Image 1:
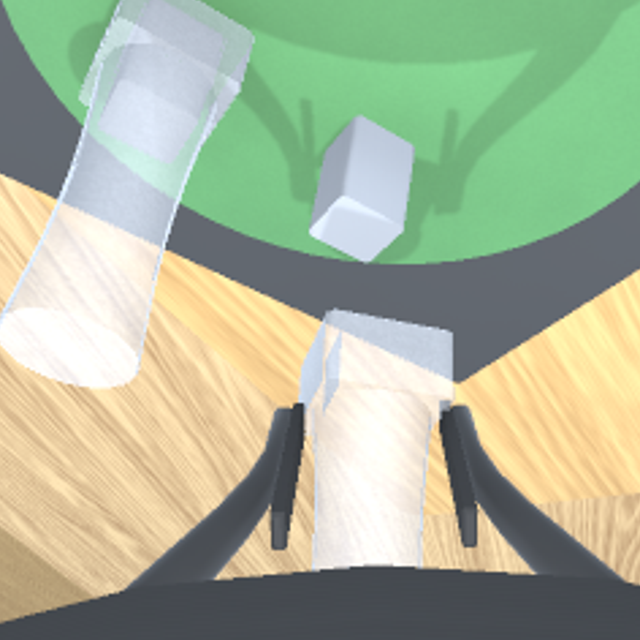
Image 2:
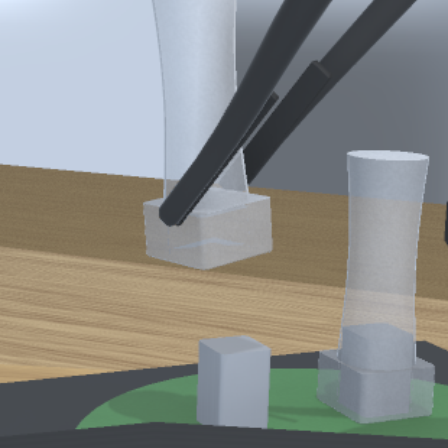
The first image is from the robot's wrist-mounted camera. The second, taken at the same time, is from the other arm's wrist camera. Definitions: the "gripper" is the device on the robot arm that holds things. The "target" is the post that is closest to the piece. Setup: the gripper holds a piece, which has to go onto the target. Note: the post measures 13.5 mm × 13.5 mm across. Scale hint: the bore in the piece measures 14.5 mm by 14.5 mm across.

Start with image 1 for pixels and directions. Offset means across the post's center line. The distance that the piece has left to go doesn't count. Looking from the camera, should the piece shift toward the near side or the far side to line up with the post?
Near side
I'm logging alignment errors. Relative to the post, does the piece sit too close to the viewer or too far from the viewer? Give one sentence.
It sits too far from the viewer.
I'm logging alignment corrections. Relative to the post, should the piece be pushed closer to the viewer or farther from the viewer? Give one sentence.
It should be pushed closer to the viewer.
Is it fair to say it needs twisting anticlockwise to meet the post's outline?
No
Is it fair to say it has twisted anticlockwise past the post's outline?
Yes
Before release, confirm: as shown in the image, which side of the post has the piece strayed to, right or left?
Right
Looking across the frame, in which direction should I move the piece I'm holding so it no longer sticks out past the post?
To the left.
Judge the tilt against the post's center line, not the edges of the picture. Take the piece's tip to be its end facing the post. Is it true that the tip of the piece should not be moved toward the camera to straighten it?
Yes
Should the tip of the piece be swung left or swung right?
It should be swung right.
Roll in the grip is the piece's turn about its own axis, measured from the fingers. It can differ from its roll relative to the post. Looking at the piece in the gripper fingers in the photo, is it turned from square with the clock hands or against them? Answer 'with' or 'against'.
with
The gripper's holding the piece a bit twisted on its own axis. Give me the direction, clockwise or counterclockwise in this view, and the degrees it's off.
Clockwise, 17°
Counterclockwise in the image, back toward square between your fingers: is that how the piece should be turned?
Yes
